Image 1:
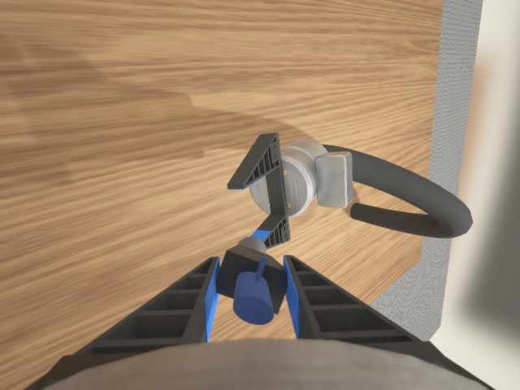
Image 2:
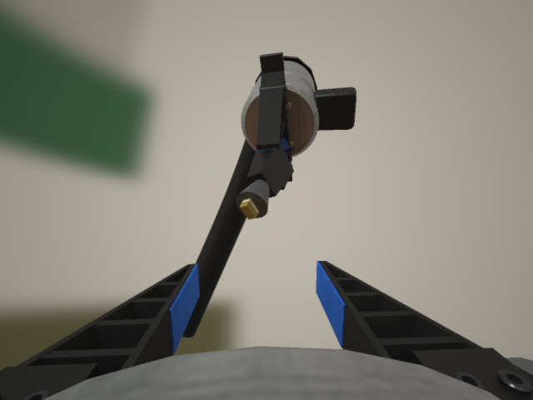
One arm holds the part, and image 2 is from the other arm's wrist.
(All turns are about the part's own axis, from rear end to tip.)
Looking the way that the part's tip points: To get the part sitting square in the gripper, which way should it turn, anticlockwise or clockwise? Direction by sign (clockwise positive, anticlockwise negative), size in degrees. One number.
-21
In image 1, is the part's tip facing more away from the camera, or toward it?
away
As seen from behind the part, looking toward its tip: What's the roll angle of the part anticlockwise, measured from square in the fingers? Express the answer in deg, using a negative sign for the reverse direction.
-21
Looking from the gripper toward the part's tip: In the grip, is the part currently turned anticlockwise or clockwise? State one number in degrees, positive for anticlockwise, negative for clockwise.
-21
